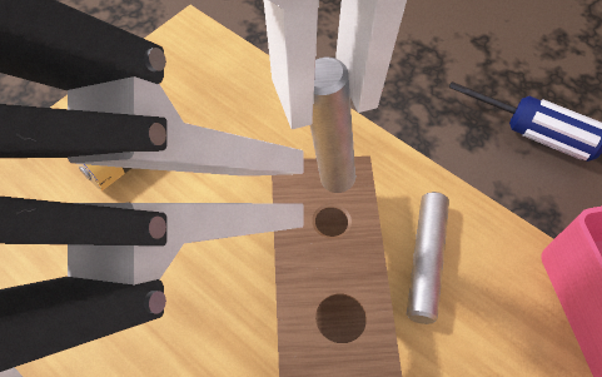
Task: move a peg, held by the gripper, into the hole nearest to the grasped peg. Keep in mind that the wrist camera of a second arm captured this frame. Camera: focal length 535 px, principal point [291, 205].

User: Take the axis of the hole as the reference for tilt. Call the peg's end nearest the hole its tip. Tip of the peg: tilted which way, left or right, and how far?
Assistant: 8° to the right
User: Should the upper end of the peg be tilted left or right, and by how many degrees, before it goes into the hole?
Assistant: Right, 8 degrees
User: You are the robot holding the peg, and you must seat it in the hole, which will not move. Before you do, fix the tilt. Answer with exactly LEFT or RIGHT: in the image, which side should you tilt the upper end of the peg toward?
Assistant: RIGHT
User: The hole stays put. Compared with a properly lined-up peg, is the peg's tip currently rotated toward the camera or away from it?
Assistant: The tip is rotated 4° away from the camera.
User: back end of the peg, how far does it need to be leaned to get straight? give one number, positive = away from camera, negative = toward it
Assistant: +4°
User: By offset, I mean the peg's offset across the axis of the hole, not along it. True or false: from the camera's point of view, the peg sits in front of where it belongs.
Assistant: False
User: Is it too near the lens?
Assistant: No
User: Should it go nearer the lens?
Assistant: Yes
